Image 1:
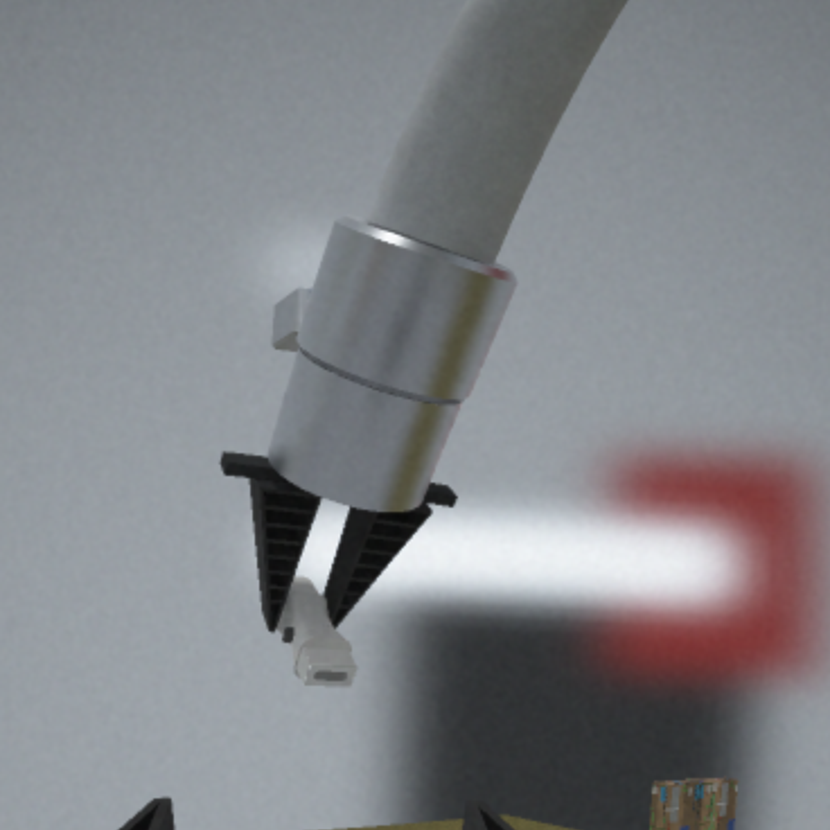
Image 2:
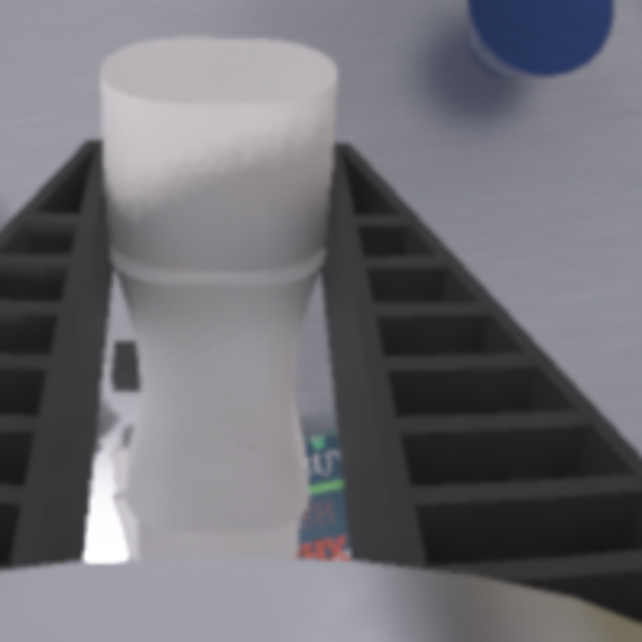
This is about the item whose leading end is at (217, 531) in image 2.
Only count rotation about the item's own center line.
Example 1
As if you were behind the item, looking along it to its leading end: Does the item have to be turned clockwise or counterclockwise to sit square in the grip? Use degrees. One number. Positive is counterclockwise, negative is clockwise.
0
